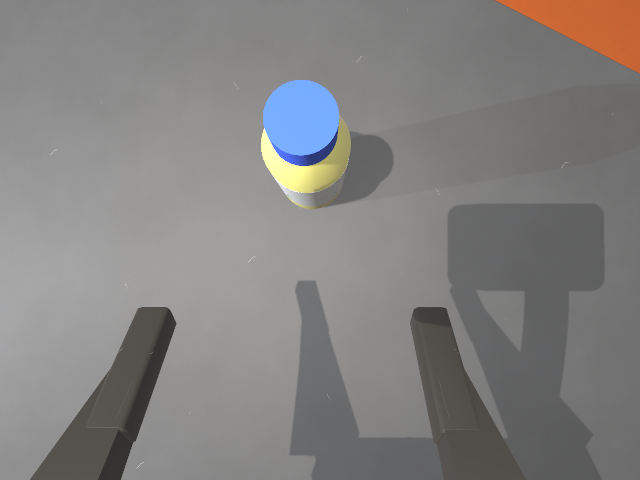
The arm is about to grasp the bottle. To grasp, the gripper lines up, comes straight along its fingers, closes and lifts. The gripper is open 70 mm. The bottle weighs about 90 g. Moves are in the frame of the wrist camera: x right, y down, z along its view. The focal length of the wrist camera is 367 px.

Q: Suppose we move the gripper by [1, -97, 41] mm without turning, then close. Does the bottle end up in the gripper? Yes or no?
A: No
